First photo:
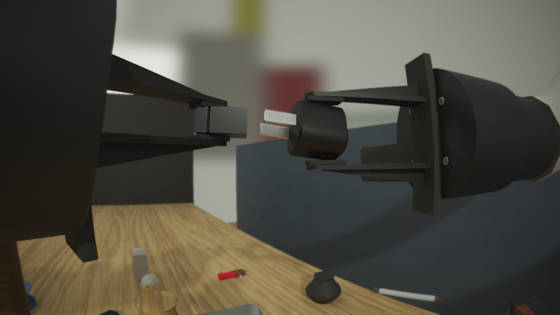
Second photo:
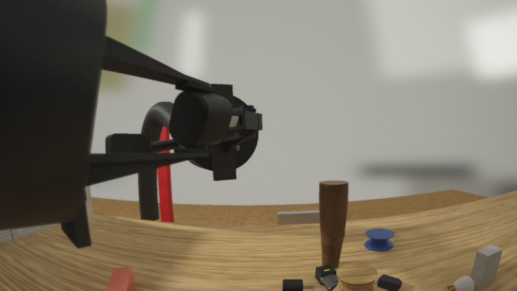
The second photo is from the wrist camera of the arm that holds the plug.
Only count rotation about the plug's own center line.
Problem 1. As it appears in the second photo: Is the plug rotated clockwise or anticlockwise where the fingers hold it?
clockwise
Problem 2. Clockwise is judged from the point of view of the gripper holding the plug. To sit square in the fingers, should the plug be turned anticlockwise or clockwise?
anticlockwise
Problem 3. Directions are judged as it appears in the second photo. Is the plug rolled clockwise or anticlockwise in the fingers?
clockwise
